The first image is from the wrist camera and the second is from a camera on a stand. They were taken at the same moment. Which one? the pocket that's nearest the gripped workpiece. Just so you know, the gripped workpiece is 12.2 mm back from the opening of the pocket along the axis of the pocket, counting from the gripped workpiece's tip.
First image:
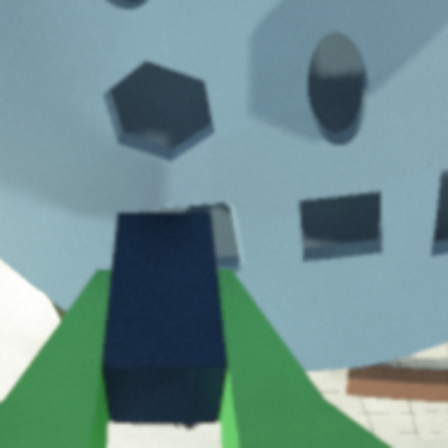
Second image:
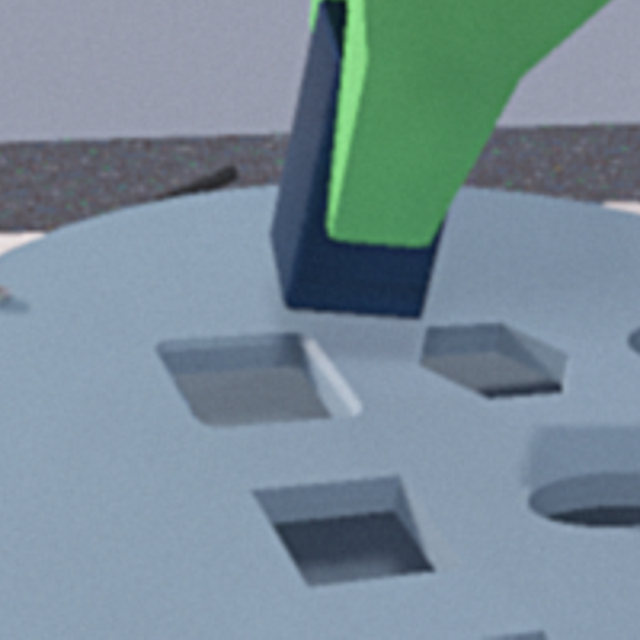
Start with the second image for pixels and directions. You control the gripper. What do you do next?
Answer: Tilt the gripped workpiece's back end 4° left and 7° farther from the camera, pivoting on its leading end. Roll it 12° counterclockwise, as seen from its back end. Move the gripped workpiece 9 mm left and 7 mm closer to the camera. Then guide it straight in.
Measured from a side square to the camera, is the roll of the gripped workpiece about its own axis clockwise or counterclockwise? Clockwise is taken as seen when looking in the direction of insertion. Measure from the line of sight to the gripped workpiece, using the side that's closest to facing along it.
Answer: counterclockwise
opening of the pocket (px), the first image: (191, 242)
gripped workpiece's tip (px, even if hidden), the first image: (164, 245)
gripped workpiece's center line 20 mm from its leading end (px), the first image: (164, 323)
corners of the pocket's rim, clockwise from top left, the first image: (138, 212), (229, 204), (241, 269), (158, 274)
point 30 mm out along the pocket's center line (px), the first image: (177, 350)
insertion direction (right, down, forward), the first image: [0.13, -0.53, 0.84]
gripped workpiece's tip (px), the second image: (343, 277)
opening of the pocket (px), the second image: (256, 377)
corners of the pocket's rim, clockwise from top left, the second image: (159, 344), (302, 334), (358, 411), (206, 424)
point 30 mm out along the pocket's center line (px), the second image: (287, 159)
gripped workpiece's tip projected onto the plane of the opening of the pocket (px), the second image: (331, 362)
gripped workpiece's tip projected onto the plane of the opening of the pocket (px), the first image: (171, 205)
